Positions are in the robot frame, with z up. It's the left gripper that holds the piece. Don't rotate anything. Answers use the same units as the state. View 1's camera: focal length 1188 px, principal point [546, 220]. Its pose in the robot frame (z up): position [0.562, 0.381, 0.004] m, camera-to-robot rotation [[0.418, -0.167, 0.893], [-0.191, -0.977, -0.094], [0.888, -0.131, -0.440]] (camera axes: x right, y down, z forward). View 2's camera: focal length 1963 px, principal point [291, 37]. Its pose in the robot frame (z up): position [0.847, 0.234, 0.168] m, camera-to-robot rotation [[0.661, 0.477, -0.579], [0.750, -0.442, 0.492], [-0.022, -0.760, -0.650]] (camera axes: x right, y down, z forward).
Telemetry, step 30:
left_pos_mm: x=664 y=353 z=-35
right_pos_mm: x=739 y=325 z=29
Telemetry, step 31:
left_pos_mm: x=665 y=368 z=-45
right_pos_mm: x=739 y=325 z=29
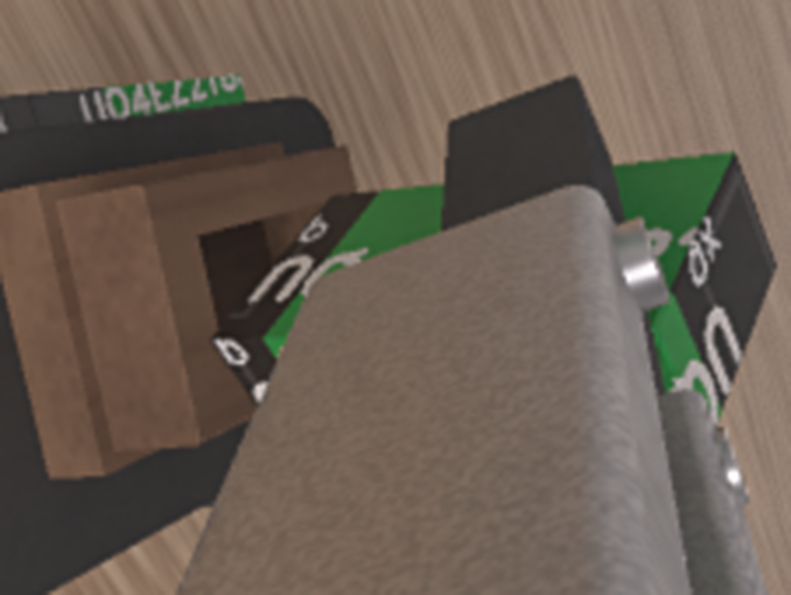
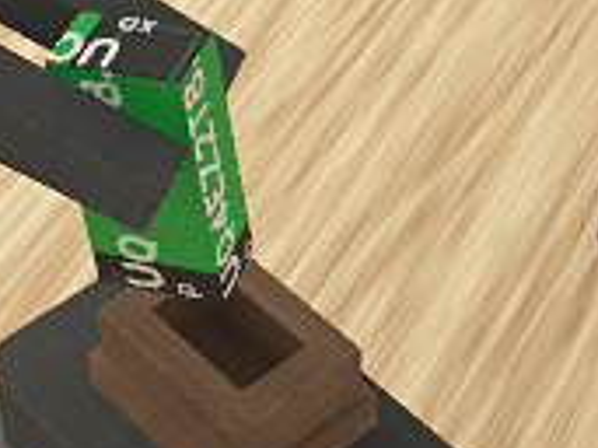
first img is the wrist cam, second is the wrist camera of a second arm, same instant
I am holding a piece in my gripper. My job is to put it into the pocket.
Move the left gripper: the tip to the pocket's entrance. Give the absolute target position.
x=674 y=371 z=-54

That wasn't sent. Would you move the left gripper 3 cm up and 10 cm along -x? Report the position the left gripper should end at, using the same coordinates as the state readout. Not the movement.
x=565 y=368 z=-15
